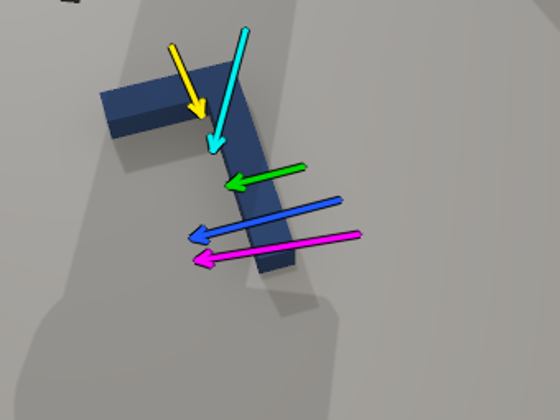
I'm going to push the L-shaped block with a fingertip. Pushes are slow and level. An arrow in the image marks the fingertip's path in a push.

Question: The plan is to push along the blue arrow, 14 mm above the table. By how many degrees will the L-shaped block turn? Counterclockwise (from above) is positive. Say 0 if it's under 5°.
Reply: -34
